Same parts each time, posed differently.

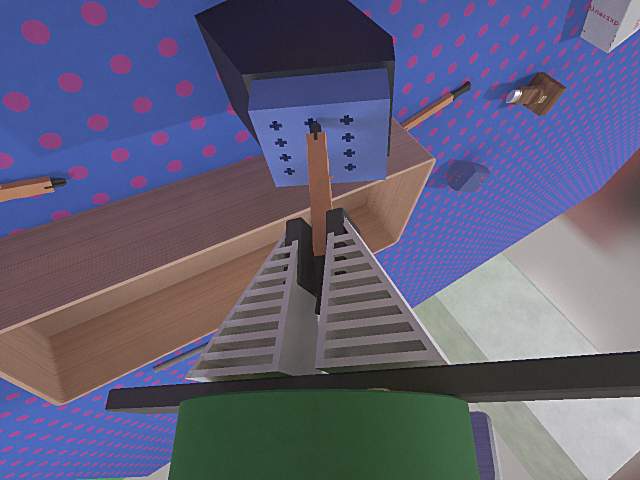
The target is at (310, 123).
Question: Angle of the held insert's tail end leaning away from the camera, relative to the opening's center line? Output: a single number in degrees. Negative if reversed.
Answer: 0

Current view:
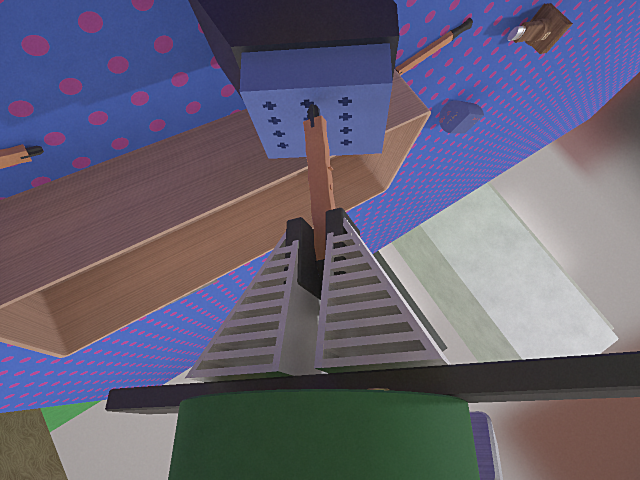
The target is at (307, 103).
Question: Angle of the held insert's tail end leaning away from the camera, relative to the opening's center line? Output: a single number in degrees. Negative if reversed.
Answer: 1

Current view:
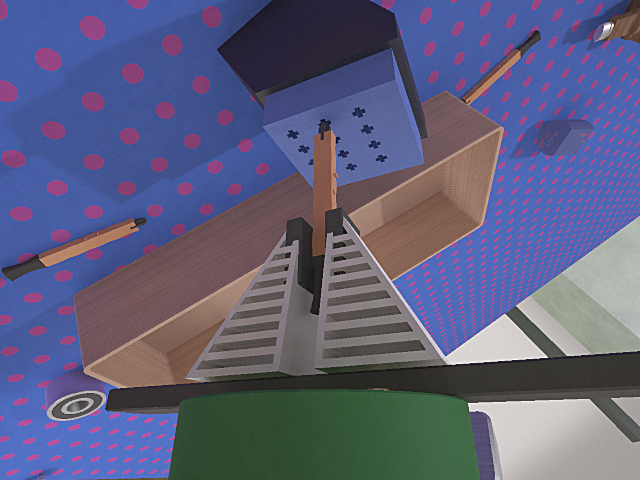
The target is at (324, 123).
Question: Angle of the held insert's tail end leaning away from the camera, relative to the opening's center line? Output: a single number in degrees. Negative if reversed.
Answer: 0

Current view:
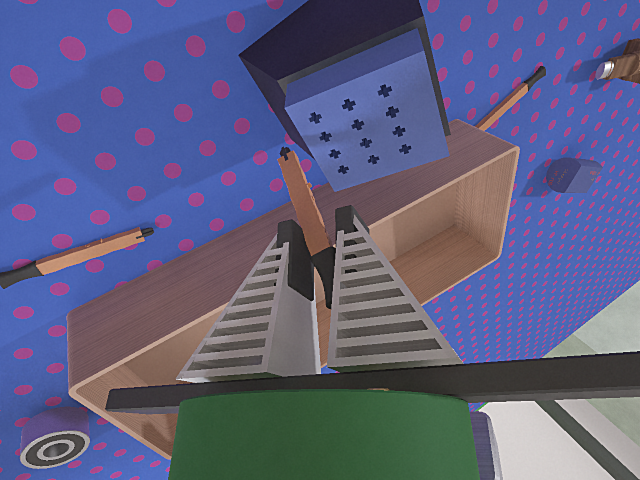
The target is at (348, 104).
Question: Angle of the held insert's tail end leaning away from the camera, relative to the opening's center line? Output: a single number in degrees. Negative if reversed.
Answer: -3
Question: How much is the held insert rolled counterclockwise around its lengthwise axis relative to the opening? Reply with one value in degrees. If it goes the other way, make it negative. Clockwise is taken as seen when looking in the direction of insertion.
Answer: 0

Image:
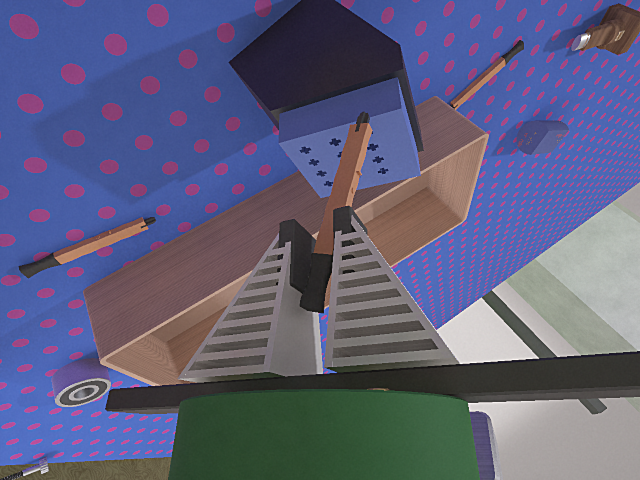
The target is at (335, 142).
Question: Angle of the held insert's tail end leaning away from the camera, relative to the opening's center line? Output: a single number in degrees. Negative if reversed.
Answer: 3

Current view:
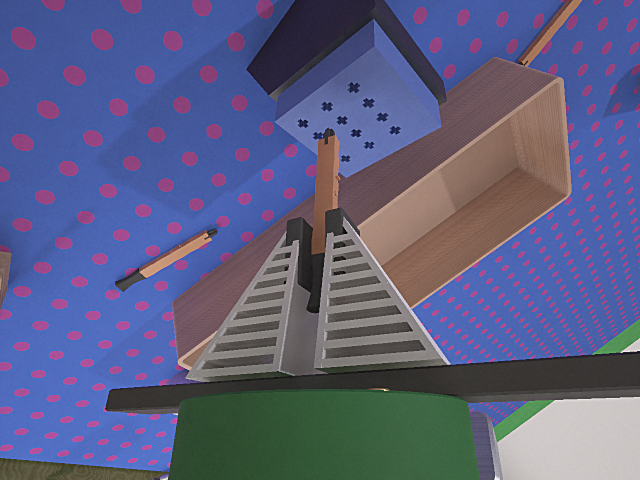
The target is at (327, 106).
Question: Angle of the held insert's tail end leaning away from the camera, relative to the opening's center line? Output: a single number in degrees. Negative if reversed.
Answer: -1
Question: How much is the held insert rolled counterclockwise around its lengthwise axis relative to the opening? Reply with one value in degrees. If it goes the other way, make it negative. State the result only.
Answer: -18

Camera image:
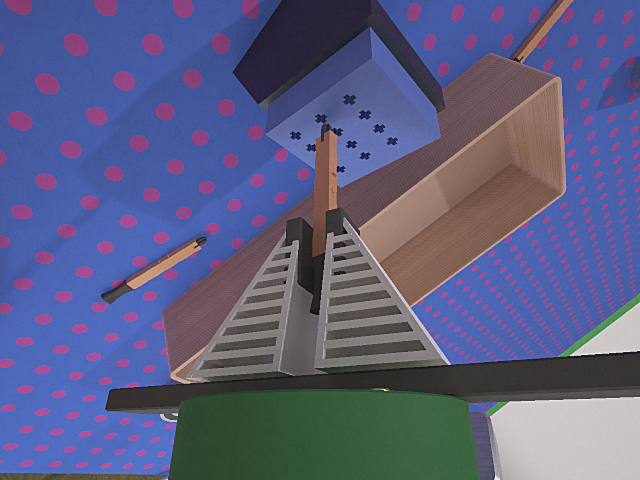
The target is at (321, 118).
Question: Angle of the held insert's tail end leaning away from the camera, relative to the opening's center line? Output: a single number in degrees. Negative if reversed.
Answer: -1
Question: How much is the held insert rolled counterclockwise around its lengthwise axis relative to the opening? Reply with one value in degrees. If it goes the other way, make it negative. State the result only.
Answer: 1

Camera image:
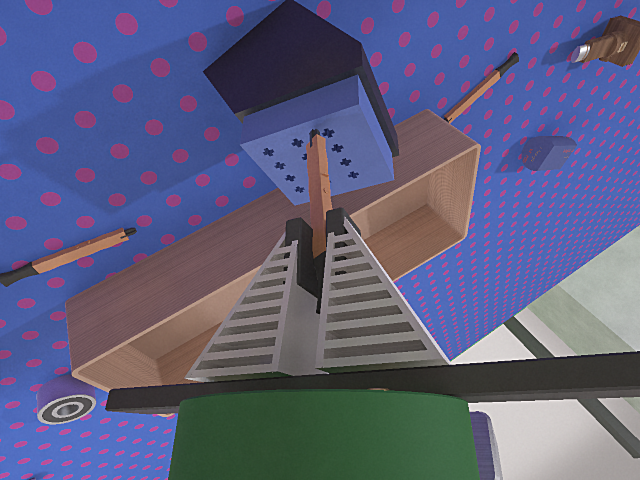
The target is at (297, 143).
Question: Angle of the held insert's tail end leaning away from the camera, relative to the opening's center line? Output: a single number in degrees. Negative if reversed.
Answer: -3
